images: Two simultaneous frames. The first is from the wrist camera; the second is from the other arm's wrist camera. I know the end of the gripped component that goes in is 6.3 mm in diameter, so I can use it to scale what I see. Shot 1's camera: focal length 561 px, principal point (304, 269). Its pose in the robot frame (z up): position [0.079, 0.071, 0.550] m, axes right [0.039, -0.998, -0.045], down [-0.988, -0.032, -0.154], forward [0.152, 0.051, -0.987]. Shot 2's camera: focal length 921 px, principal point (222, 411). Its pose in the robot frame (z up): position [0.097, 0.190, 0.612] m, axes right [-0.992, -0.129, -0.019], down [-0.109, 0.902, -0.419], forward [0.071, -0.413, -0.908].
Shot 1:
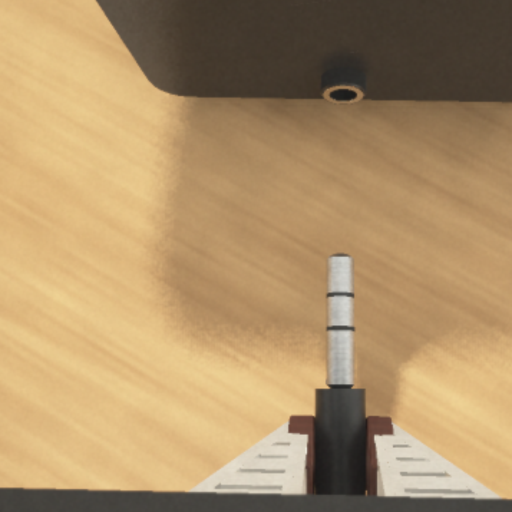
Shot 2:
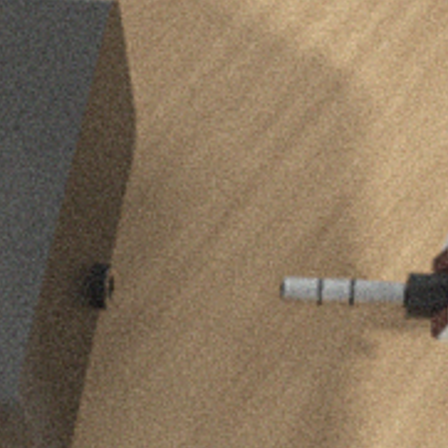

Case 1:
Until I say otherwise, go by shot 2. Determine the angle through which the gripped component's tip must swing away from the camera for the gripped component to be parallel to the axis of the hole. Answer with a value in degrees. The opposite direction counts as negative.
-1.6
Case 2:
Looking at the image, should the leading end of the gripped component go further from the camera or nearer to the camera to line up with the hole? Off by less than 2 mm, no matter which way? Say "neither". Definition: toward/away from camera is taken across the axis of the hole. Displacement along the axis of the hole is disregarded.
further
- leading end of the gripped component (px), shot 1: (340, 255)
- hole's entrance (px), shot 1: (343, 95)
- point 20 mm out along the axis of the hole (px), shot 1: (340, 171)
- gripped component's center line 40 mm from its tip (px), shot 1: (340, 436)
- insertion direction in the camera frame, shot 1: [0.04, -0.99, 0.15]
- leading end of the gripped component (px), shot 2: (280, 289)
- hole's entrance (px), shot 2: (110, 287)
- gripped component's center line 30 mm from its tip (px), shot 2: (406, 295)
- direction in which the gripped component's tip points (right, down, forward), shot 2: [-0.99, -0.06, 0.11]
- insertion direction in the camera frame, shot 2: [-0.99, -0.11, 0.07]
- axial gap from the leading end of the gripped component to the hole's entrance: 42.5 mm
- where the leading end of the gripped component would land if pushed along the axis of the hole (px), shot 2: (107, 272)
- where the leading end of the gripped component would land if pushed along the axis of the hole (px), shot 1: (345, 82)
